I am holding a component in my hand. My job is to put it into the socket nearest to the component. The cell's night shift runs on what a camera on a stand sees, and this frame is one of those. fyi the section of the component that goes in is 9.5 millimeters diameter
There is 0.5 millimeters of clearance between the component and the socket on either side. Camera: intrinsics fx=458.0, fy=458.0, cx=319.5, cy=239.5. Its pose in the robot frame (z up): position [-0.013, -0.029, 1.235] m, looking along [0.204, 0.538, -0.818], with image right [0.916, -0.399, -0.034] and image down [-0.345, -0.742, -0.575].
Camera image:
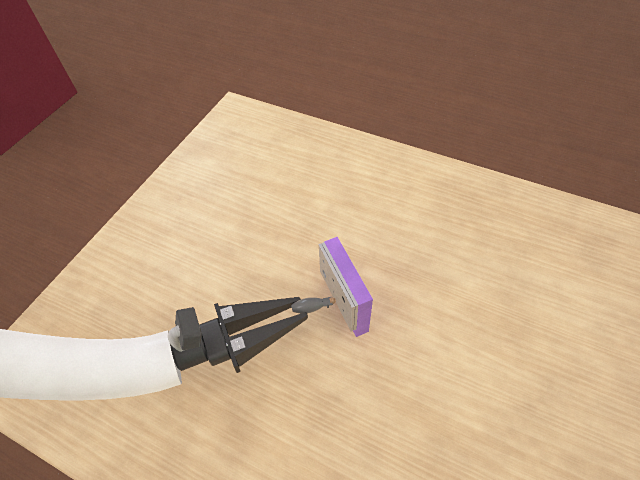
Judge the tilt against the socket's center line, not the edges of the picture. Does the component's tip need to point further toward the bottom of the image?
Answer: No

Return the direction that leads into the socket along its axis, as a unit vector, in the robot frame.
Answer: [1.00, 0.00, 0.00]

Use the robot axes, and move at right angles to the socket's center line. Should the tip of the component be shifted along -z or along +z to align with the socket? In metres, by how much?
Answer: Hard to tell from this view: probably between 0.0000 m and 0.0130 m +z. I'd look again from closer, or from another side.

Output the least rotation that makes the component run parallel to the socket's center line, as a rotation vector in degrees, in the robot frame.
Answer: [0, 7, 16]

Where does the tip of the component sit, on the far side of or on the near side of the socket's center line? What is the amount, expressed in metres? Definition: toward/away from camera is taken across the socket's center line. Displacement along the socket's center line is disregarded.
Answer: Hard to tell from this view: somewhere between 0.0160 m to the near side and 0.0130 m to the far side. A closer look or another angle would help.

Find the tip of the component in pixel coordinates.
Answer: [335, 300]

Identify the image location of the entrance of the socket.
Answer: [343, 299]

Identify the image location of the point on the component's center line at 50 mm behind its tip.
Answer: [302, 306]

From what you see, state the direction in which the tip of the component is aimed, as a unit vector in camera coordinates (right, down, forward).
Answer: [0.98, -0.20, -0.06]

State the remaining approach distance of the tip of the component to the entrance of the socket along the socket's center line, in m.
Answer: 0.0102 m

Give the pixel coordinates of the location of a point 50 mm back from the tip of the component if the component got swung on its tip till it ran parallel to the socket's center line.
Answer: [304, 313]

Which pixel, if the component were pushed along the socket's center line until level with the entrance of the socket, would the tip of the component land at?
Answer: [342, 297]
